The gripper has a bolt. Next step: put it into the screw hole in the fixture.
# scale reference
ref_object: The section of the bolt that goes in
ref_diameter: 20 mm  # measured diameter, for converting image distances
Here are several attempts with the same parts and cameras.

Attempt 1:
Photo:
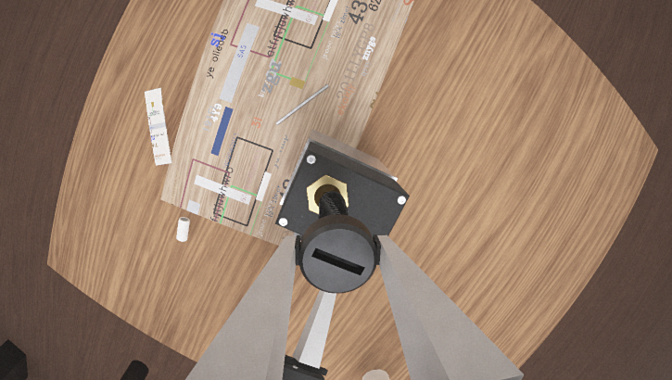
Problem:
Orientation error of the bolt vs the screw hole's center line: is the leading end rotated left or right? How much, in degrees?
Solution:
0°
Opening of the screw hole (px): (327, 197)

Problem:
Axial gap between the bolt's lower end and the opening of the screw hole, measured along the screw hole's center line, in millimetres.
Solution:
Can't tell exactly at this size: roughly 4 to 31 mm. A closer look would help.

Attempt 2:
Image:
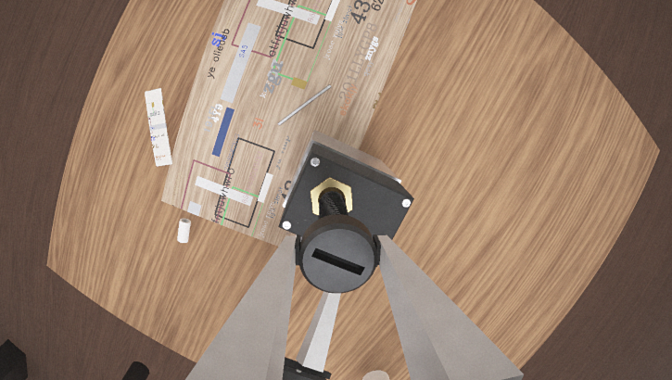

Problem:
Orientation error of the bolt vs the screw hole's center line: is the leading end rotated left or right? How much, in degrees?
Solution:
0°
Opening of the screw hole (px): (331, 200)

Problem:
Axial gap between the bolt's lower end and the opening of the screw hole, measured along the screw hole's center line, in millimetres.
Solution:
Can't tell exactly at this size: roughly 1 to 27 mm. A closer look would help.

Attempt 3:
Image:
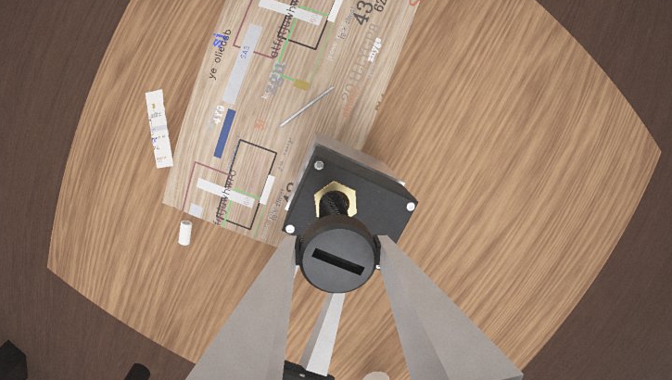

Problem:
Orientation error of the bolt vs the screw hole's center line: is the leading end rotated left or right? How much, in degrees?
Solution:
0°
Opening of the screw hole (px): (335, 204)

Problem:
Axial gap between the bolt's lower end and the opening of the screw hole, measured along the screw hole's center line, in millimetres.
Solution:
Can't tell exactly at this size: roughly 0 to 24 mm. A closer look would help.

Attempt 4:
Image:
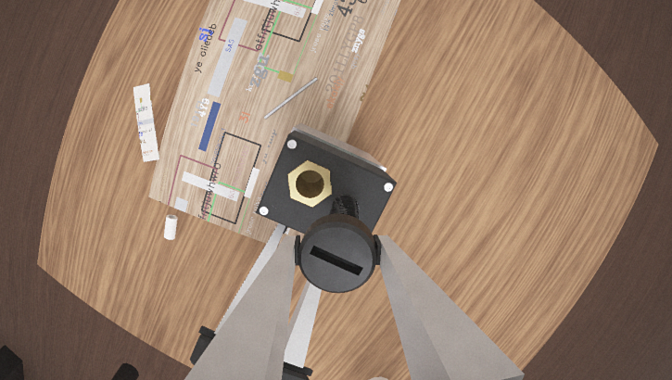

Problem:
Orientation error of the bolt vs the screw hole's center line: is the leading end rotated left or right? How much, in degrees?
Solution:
7° right
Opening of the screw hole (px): (309, 184)

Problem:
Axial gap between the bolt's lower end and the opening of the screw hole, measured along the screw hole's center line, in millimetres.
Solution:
Can't tell exactly from nearly end-on: roughly 0 to 20 mm. A side view would help.

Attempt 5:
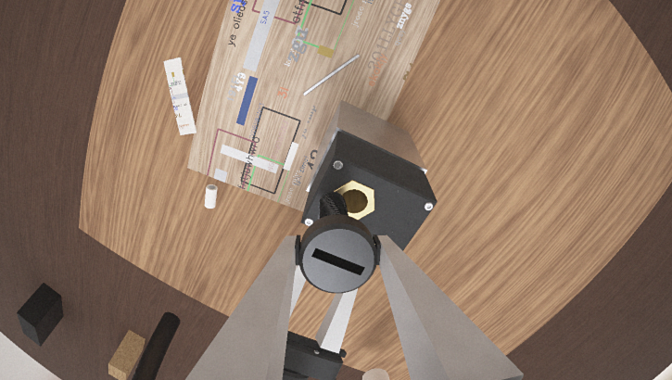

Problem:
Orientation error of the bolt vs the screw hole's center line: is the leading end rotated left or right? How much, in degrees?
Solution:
5° left
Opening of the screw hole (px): (354, 201)
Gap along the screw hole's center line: 7.9 mm
